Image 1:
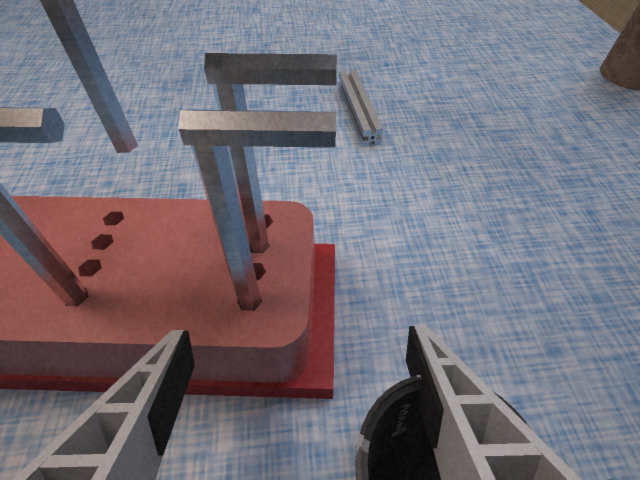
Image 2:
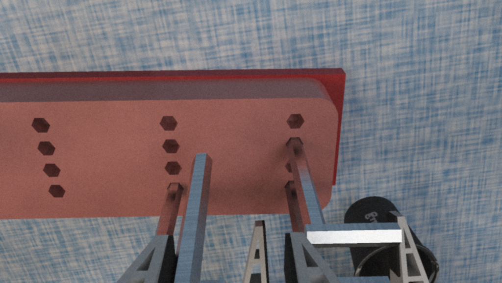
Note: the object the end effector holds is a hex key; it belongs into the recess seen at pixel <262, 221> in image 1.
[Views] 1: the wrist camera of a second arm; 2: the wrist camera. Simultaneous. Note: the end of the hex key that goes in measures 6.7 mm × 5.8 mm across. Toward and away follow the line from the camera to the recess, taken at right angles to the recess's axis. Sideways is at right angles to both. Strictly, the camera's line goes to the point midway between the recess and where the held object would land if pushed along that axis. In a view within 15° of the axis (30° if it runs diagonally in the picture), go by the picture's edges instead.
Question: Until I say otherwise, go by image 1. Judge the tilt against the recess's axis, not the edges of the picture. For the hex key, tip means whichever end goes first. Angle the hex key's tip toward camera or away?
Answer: toward
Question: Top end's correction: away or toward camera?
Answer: away
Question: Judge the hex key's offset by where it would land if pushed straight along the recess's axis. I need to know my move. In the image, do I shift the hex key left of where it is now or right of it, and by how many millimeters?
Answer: Right of it, 31.6 mm
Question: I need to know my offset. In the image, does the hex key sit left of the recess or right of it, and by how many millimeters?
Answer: Left of it, 31.6 mm
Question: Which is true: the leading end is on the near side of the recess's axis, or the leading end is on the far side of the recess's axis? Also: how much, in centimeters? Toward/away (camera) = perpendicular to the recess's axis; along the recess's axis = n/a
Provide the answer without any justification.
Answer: far side, 1.34 cm
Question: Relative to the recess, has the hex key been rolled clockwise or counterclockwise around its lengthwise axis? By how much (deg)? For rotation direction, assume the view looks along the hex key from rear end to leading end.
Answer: counterclockwise, 3.9 degrees
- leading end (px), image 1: (126, 146)
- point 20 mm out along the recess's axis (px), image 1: (254, 175)
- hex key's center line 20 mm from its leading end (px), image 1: (94, 80)
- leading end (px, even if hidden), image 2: (202, 160)
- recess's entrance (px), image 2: (295, 121)
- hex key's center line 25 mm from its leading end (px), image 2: (196, 205)
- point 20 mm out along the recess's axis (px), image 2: (301, 144)
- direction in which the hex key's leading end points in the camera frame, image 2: [-0.02, -0.47, 0.88]
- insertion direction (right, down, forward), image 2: [-0.02, -0.44, 0.90]
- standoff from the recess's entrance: 3.00 cm
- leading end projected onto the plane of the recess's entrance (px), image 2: (208, 123)
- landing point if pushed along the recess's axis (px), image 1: (159, 220)
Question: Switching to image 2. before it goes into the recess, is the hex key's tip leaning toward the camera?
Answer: yes
